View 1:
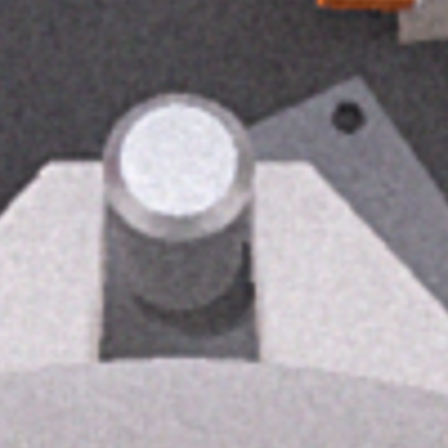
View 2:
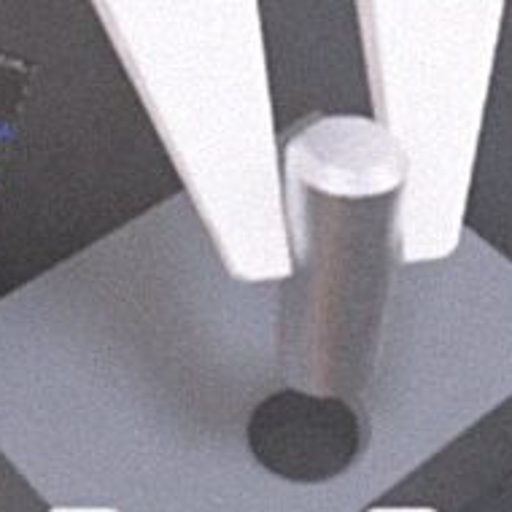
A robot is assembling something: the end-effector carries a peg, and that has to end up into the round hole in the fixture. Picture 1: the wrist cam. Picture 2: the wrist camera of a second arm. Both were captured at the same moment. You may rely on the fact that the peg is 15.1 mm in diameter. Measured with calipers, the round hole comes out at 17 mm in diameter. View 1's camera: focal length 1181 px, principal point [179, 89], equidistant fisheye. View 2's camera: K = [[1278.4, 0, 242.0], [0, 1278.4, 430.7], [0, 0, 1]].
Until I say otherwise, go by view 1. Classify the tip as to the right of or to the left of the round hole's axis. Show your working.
Tip at [180, 255], round hole at [198, 268]
Gap along the axis ≈ 10.6 mm
Pushed straight in, it lands at [176, 284]
Its miss has a component of 19.6 px to the left
Scale that way ≈ 7.35 px/mm
Offset = 19.6 / 7.35 = 2.7 mm
=> Left

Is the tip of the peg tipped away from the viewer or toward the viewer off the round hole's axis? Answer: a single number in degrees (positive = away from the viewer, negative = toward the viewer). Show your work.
Tip at [180, 255]
30 mm back along its center line: [178, 185]
If it were straight, that would be at [193, 147]
The difference has a component of 38.1 px toward the viewer
At about 8.58 px/mm, that's 38.1 / 8.58 = 4.4 mm
Its back end leans asin(4.4 / 30) = 8° that way, so its tip points away from the viewer
=> 8

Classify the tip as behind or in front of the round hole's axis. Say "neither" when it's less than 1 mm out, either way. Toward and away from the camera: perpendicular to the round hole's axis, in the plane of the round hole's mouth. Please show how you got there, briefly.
View 1: tip at [180, 255], round hole at [198, 268]
View 2: tip at [324, 368], round hole at [303, 427]
Let g be the gap along the axis, d the offset away from view 1's camera, and s the offset to the right in view 1
s ≈ -2.7 mm
In view 1 it looks 1.3 mm out along the axis: 0.37 g + 0.93 d + 0.02 s = 1.3
In view 2 it looks 8.6 mm out along the axis: 0.56 g - 0.82 d - 0.14 s = 8.6
Solving: g = 10.6 mm, d = -2.8 mm
=> In front

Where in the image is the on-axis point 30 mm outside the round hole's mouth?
[214, 172]

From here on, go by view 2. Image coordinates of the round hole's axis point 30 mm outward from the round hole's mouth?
[316, 297]

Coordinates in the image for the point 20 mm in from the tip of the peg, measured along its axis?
[336, 260]

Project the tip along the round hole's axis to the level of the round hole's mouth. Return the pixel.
[320, 411]
